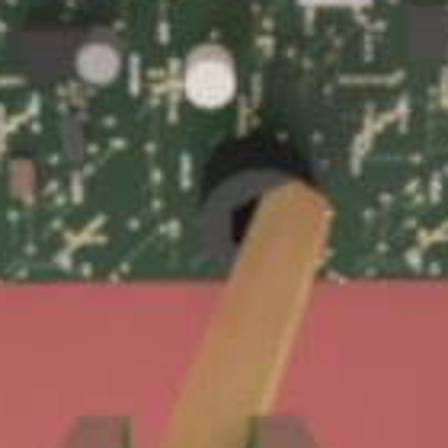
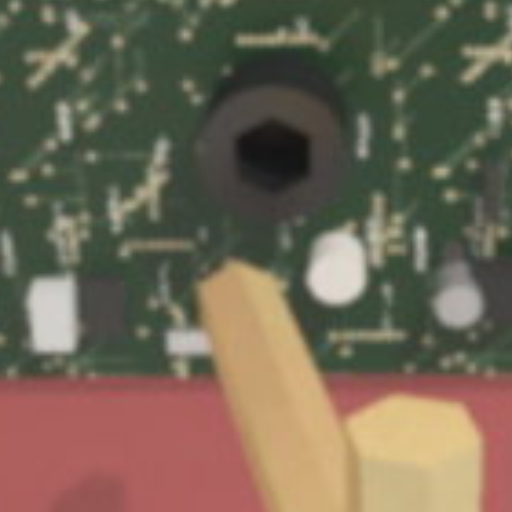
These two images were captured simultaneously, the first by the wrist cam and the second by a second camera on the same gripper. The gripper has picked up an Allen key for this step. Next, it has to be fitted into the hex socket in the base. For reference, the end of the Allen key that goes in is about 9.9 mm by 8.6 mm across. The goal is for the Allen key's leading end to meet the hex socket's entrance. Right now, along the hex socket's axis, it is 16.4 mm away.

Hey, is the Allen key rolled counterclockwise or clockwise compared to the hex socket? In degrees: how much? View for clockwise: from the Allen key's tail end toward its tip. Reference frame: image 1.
0°
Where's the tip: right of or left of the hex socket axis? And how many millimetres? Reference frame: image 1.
Right, 5.1 mm
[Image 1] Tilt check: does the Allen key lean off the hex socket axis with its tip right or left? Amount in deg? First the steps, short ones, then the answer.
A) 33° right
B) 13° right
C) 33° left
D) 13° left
Tip at (296, 211)
50 mm back along its center line: (215, 430)
If it were straight, that would be at (327, 433)
The difference has a component of 110.5 px left
At about 9.51 px/mm, that's 110.5 / 9.51 = 11.6 mm
Its tail end leans asin(11.6 / 50) = 13° that way, so its tip points right
Final answer: B
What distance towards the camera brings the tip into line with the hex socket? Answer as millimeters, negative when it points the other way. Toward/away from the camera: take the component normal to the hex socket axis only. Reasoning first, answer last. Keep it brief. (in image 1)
Image 1: tip at (296, 211), hex socket at (261, 226)
Image 2: tip at (236, 298), hex socket at (272, 156)
Let g be the gap along the axis, d the offset away from image 1's camera, and s the offset to the right in image 1
s ≈ 5.1 mm
In image 1 it looks -1.5 mm out along the axis: 0.47 g + 0.88 d - 0.02 s = -1.5
In image 2 it looks 16.7 mm out along the axis: 0.38 g - 0.89 d + 0.24 s = 16.7
Solving: g = 16.4 mm, d = -10.4 mm
Final answer: -10.4
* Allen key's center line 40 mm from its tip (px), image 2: (308, 478)
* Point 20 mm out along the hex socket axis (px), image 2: (264, 224)
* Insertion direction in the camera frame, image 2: [-0.05, -0.54, 0.84]
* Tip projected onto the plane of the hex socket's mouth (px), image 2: (244, 238)
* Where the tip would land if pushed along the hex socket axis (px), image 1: (289, 158)
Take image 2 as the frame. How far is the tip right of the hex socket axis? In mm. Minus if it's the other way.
-2.1
